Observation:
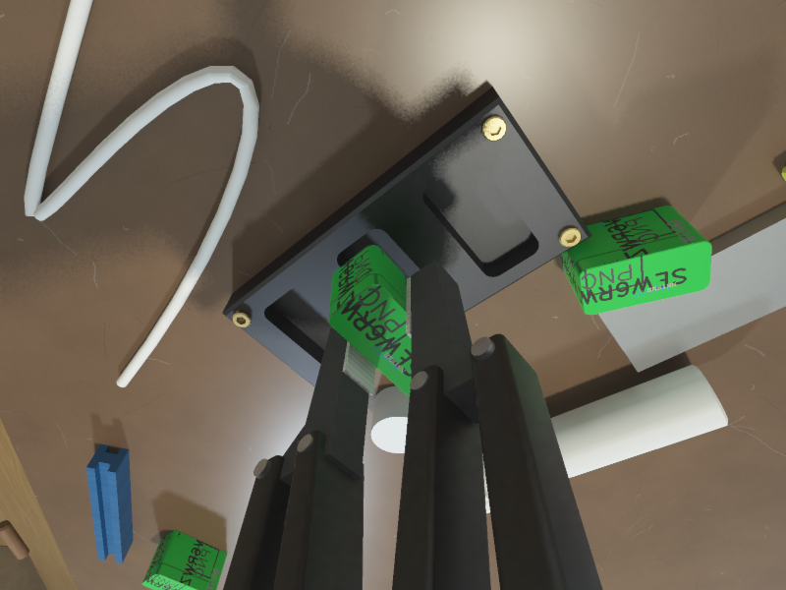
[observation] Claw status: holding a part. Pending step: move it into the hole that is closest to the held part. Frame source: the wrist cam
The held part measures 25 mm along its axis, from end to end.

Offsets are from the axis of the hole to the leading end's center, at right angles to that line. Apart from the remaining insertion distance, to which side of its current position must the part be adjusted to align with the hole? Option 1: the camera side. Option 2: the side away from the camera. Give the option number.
2

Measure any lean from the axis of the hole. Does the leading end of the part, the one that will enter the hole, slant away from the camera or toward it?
away

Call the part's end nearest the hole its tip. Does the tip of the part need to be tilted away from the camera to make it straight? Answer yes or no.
no

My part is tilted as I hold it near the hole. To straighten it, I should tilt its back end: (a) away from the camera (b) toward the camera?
a

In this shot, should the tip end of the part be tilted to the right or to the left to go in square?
It should be tilted to the right.

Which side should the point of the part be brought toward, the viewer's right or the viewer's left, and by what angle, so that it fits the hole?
The viewer's right, 5.3°

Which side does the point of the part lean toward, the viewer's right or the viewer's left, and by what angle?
The viewer's left, 5.3°

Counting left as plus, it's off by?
1 mm

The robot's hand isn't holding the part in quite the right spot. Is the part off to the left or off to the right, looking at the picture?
It's off to the left.

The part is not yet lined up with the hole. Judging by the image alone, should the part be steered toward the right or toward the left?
Toward the right
